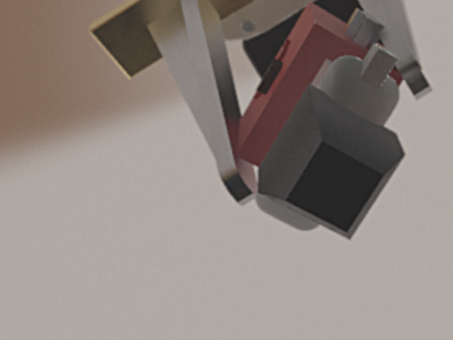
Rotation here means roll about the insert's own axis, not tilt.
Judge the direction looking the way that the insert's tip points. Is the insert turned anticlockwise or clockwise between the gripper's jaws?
clockwise
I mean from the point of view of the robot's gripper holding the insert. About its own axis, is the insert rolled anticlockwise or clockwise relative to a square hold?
clockwise
